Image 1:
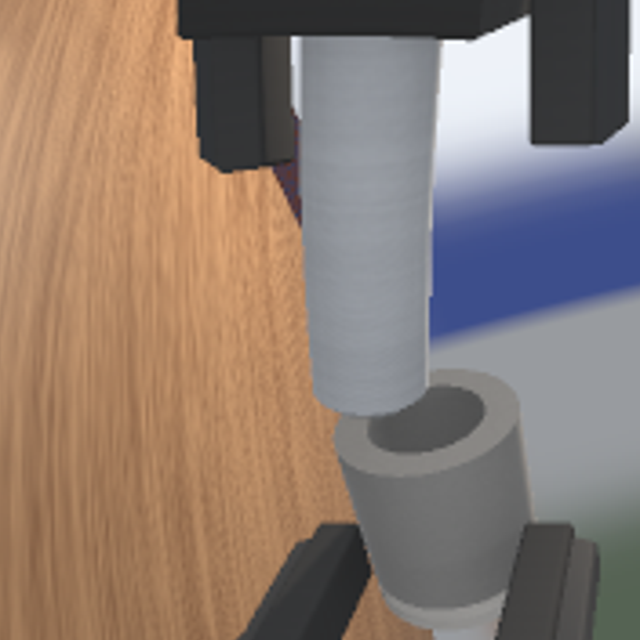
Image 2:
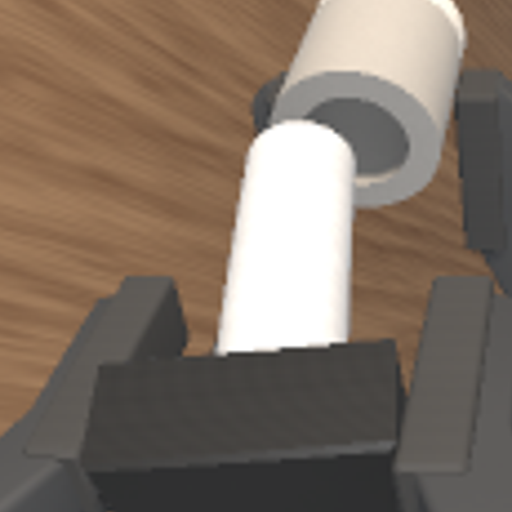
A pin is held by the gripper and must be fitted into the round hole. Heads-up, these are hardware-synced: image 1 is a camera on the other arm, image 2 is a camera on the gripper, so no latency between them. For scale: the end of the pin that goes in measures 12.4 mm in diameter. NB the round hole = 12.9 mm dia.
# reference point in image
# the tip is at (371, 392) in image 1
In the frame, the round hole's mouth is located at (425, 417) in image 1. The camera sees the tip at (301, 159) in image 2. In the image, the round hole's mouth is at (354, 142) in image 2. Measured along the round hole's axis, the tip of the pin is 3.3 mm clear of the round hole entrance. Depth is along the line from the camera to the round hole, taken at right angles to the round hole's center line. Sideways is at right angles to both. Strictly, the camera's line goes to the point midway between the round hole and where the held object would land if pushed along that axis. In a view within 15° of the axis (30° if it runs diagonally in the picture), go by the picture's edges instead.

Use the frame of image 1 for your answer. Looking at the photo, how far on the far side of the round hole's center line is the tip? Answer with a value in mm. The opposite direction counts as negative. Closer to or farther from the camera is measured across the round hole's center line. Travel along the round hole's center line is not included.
2.3

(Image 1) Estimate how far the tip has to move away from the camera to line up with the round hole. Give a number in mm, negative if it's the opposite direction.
-2.3

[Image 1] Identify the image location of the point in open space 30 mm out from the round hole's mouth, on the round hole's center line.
(375, 140)

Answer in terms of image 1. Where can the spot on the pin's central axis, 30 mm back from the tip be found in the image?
(368, 107)

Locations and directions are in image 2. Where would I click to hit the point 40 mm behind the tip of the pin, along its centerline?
(275, 455)

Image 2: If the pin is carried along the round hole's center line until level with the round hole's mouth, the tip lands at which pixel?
(308, 140)

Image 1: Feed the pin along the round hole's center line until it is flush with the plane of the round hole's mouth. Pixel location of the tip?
(377, 418)
